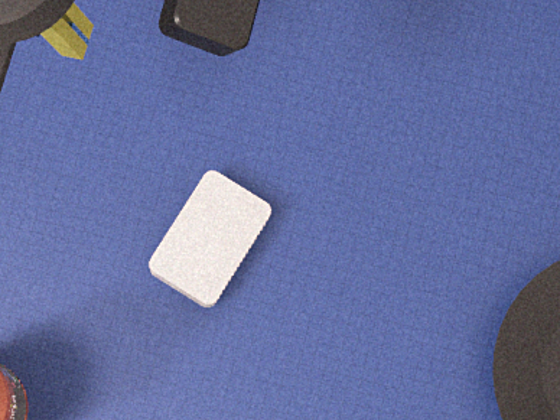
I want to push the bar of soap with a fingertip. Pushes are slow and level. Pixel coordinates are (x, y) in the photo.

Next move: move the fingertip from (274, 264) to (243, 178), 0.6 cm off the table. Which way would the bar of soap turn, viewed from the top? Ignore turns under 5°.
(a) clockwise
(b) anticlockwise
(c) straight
b
